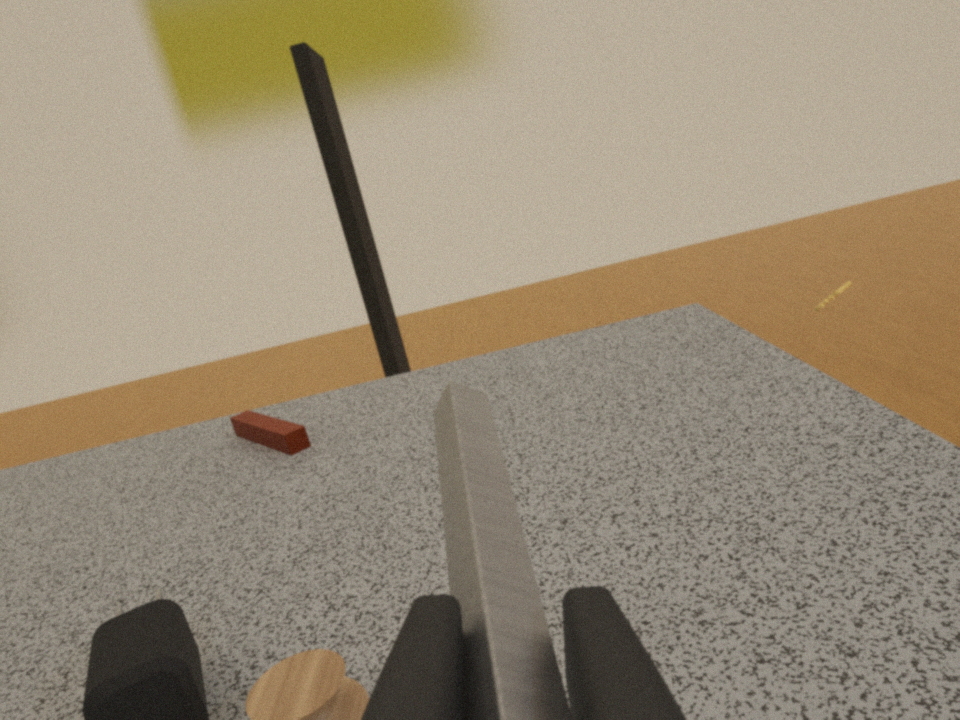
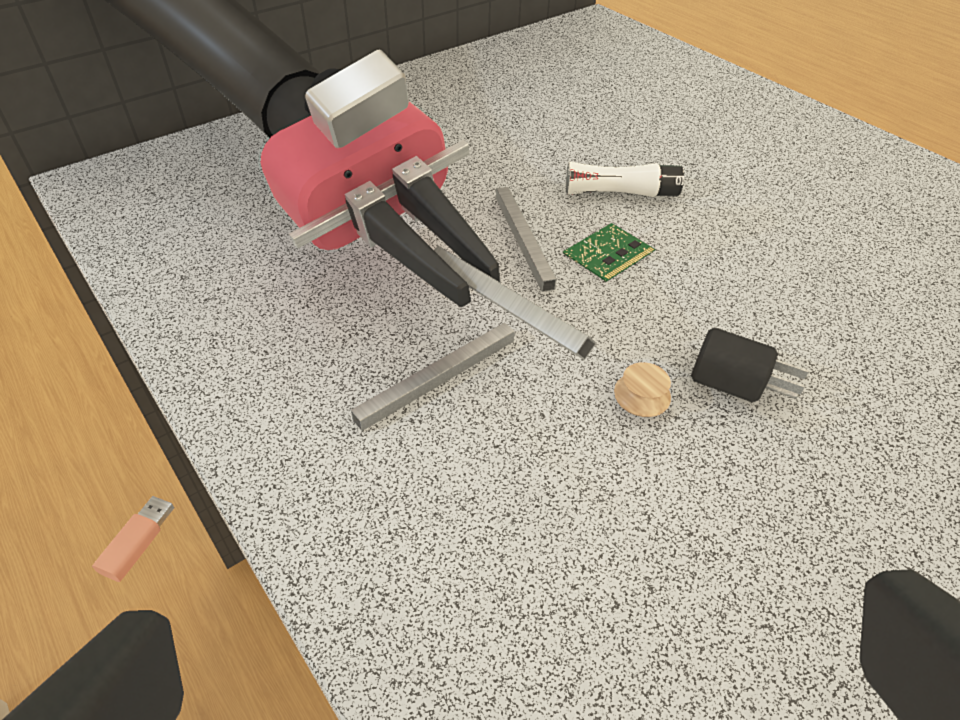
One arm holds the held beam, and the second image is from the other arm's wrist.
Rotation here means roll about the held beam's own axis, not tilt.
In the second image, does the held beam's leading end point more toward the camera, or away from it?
toward
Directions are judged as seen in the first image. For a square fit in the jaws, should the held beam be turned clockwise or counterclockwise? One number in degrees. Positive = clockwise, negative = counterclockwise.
-29
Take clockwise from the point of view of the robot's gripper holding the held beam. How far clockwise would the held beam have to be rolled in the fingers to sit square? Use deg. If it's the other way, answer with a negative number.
-29
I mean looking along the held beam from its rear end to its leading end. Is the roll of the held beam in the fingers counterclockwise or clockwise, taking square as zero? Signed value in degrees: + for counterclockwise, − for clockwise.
-29
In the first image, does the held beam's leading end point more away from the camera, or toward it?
away
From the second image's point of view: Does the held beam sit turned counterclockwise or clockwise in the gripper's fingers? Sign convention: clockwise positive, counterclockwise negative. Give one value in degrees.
-29
